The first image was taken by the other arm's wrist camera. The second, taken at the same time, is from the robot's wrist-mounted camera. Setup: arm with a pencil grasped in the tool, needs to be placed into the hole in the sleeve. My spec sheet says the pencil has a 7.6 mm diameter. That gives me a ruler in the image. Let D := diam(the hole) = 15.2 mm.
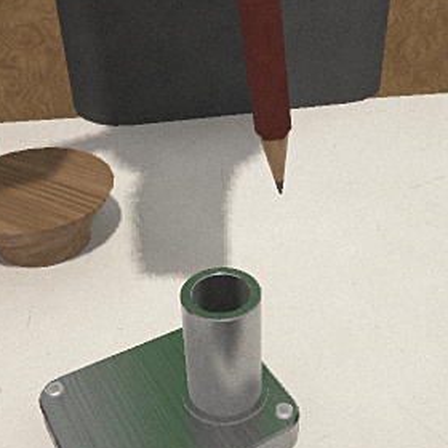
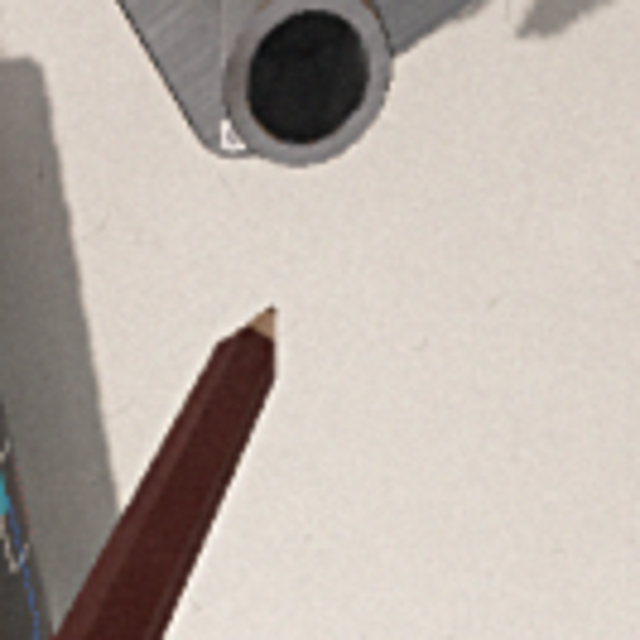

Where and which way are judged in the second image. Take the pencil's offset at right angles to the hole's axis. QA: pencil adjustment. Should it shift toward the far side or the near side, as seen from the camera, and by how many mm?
Near side, 13.5 mm

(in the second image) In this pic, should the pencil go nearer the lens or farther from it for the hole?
Nearer

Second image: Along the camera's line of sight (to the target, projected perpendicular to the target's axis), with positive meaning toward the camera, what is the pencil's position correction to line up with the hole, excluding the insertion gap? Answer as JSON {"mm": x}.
{"mm": 13.5}

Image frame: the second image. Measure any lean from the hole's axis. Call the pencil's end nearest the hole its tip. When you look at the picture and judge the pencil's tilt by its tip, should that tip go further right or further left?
The tip should go further left.

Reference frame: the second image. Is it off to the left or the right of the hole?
left

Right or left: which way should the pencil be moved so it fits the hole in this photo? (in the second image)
right

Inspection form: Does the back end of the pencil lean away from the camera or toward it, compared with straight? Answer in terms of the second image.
The back end leans 8° toward the camera.
